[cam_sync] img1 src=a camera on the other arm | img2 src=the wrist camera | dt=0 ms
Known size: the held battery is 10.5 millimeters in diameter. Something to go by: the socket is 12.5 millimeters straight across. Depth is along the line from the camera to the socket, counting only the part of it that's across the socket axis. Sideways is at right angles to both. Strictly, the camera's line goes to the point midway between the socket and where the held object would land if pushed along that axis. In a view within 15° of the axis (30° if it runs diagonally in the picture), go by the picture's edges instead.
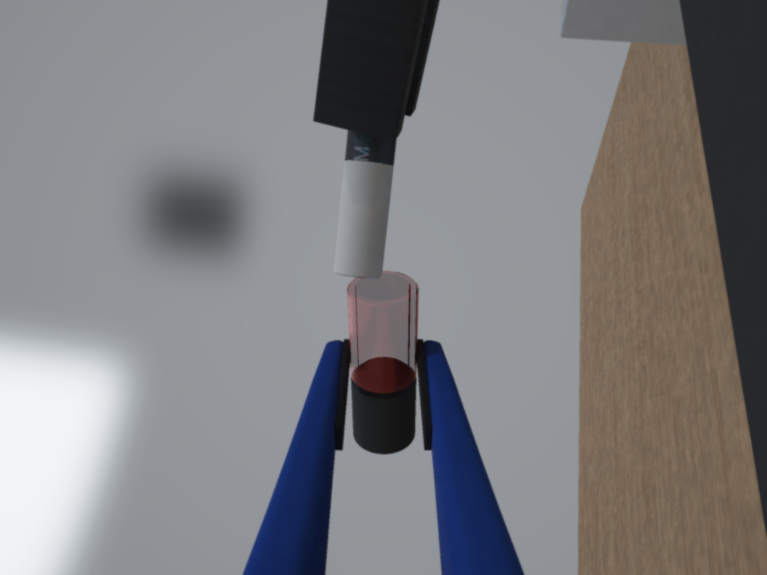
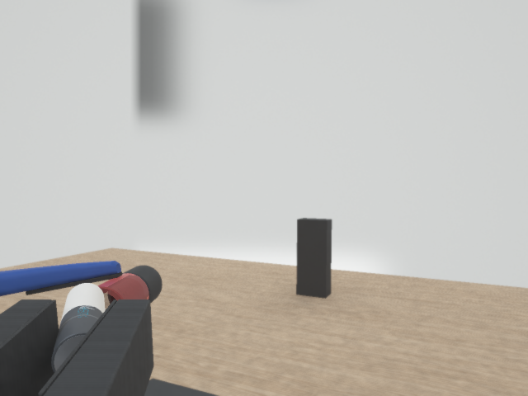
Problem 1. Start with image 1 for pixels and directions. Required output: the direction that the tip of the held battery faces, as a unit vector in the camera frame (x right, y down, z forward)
[-0.11, 0.99, 0.13]

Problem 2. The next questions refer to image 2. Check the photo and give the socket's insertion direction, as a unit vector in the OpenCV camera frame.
[0.02, 0.01, 1.00]

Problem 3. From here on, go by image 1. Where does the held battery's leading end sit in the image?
(357, 275)

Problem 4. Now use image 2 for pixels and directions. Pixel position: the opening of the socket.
(101, 312)

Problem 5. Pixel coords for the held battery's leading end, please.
(85, 299)

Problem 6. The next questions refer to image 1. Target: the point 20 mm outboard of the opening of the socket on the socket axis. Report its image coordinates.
(382, 203)

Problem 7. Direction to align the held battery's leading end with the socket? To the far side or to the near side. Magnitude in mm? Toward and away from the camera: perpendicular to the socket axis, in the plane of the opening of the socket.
2 mm to the far side

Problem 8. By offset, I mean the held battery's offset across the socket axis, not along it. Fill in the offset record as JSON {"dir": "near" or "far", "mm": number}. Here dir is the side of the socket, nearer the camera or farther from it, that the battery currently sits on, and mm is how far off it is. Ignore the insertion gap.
{"dir": "near", "mm": 2}

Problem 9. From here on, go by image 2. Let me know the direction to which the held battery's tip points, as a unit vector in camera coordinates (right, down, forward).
[-0.37, -0.03, 0.93]

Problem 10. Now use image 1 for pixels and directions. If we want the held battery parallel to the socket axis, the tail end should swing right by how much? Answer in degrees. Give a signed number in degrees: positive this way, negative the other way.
-7

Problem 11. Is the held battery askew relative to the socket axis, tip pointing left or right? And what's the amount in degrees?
7 degrees left

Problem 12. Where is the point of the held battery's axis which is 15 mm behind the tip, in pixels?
(364, 206)

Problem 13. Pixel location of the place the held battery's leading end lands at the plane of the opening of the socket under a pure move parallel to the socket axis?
(358, 291)

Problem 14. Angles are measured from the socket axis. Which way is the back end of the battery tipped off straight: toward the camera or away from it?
The back end is tipped away from the camera.

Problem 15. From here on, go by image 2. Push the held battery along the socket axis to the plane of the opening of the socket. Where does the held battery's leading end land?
(91, 296)

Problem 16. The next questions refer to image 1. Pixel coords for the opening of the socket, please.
(382, 286)

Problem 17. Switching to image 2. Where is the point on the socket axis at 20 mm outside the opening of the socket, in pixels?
(70, 333)

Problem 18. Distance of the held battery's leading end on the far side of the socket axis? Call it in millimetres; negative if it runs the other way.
0
